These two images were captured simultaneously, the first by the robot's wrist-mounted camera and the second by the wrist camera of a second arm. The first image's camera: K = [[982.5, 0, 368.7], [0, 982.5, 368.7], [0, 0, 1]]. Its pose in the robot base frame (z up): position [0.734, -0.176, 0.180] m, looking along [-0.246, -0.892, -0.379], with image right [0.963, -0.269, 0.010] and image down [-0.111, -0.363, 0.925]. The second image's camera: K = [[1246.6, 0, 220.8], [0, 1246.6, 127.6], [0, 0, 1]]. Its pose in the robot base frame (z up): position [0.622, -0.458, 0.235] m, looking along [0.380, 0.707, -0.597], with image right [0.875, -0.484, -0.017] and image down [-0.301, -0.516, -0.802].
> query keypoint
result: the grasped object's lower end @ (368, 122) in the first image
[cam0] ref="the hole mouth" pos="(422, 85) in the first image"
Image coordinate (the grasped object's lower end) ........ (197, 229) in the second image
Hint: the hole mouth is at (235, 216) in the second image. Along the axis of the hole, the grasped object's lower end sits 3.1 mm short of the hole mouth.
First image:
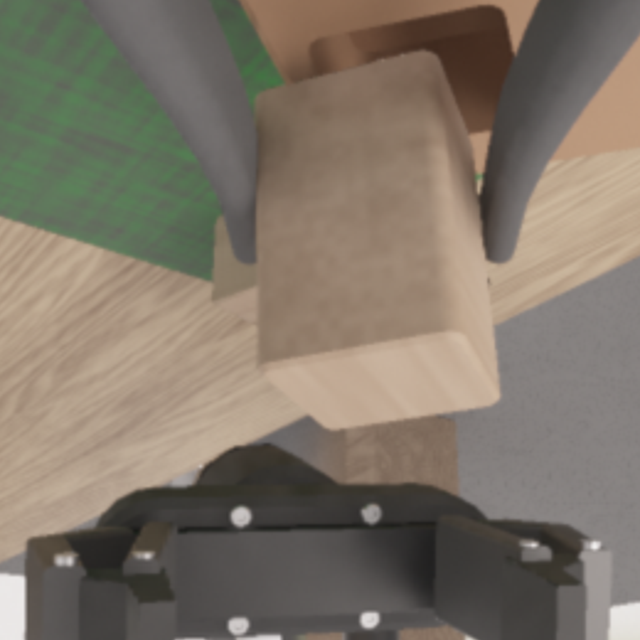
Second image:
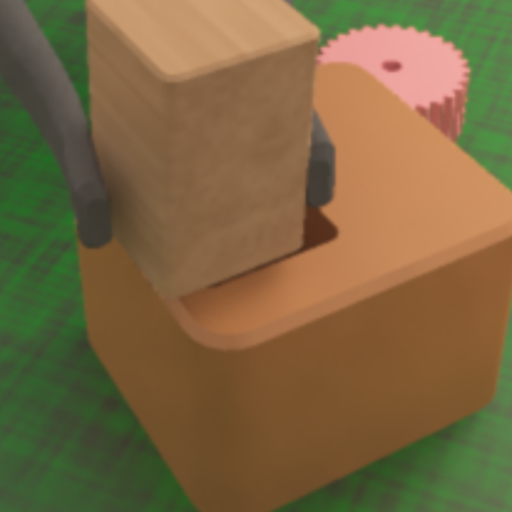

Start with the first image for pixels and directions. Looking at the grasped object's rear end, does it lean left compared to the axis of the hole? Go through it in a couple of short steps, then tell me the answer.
Tip at (368, 122)
30 mm back along its center line: (379, 288)
If it were straight, that would be at (370, 287)
The difference has a component of 8.4 px right
At about 6.65 px/mm, that's 8.4 / 6.65 = 1.3 mm
Its rear end leans asin(1.3 / 30) = 2° that way, so its tip points left
Answer: No
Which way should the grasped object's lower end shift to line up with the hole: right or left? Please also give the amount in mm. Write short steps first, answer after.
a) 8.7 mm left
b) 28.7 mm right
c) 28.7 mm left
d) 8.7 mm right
Tip at (368, 122), hole at (422, 85)
Gap along the axis ≈ 3.1 mm
Pushed straight in, it lands at (368, 106)
Its miss has a component of 54.5 px left
Scale that way ≈ 6.23 px/mm
Offset = 54.5 / 6.23 = 8.7 mm
Answer: d
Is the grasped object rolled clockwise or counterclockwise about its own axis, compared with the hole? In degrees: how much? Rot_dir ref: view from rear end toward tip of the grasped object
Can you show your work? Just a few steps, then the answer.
Across its tip, its midline runs from (290, 141) to (451, 102)
Matched to the hole, that would run from (288, 139) to (452, 104)
So it's rolled about 2° counterclockwise
Answer: 2° counterclockwise
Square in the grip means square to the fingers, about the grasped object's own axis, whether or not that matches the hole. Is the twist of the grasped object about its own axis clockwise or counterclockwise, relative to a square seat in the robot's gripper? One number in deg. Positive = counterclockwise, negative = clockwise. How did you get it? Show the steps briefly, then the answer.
Across its tip, its midline runs from (290, 141) to (451, 102)
Square in the fingers, that would run from (284, 126) to (453, 118)
So it's rolled about 18° counterclockwise
Answer: 18
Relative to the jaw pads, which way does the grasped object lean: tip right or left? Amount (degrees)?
3° left
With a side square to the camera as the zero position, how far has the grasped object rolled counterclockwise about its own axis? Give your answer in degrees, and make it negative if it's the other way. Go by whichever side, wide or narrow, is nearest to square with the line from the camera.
16
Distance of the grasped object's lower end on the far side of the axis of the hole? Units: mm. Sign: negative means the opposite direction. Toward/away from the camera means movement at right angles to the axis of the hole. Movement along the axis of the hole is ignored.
4.8
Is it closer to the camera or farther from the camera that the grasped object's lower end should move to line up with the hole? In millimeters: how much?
4.8 mm closer
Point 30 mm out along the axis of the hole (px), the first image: (429, 252)
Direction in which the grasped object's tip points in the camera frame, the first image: [-0.05, -0.93, 0.37]
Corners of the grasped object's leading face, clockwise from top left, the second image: (96, 211), (222, 166), (301, 248), (168, 301)
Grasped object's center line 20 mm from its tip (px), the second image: (198, 142)
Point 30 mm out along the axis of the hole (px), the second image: (234, 86)
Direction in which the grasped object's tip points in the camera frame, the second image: [-0.03, 0.81, 0.59]
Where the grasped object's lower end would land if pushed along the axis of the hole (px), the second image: (197, 241)
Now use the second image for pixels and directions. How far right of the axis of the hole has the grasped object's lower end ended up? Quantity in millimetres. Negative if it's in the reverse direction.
-7.3
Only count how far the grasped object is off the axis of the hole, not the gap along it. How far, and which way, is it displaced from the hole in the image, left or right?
7.3 mm left
